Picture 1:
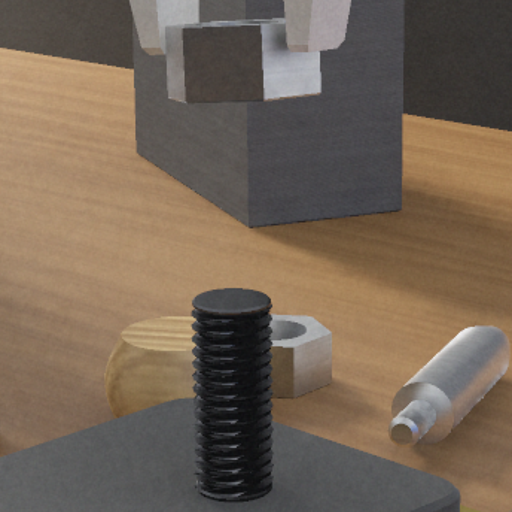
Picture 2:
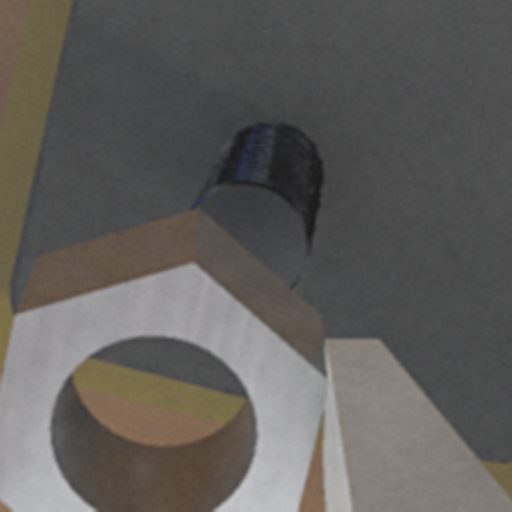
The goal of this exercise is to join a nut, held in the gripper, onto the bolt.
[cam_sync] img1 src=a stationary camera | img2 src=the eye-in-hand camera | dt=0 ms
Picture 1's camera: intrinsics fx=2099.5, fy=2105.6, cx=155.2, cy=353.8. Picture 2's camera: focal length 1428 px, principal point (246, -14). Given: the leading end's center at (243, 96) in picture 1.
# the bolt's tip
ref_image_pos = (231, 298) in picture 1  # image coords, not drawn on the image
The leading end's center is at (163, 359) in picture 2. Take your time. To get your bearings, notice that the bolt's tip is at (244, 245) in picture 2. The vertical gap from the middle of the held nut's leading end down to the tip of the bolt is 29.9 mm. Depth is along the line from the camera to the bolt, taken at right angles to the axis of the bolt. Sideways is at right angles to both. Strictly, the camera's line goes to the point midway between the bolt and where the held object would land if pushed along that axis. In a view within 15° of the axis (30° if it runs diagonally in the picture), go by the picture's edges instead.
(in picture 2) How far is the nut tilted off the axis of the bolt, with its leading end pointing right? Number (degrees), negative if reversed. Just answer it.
-7
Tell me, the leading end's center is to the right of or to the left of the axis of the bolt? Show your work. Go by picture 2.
Leading end at (163, 359), bolt at (244, 245)
Gap along the axis ≈ 29.9 mm
Pushed straight on, it lands at (215, 243)
Its miss has a component of 27.7 px left
Scale that way ≈ 11.38 px/mm
Offset = 27.7 / 11.38 = 2.4 mm
Answer: left
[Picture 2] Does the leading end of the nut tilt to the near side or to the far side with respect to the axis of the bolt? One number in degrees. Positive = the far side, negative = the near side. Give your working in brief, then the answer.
If it were straight, the nut would be seen about 21° from end-on
It's seen about 25° from end-on
Its back end leans 25 - 21 = 4° to the far side, so its leading end points to the near side
Answer: -4
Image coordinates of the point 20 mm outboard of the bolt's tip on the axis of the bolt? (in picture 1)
(229, 163)
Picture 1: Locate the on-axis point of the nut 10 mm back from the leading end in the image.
(240, 24)
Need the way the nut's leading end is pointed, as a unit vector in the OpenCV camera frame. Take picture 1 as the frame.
[0.05, 0.98, 0.19]
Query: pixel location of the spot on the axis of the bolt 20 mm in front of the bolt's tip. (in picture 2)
(218, 316)
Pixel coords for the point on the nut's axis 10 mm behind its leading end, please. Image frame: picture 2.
(154, 431)
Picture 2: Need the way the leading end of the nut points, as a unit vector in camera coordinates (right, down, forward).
[0.00, -0.18, 0.98]
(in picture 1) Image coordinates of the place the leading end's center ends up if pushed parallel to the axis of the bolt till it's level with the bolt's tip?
(246, 301)
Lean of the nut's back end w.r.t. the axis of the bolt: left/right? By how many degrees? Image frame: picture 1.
left, 2°
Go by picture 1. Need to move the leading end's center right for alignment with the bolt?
no
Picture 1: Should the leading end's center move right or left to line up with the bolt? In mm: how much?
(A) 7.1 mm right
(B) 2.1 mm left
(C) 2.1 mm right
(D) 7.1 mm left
B
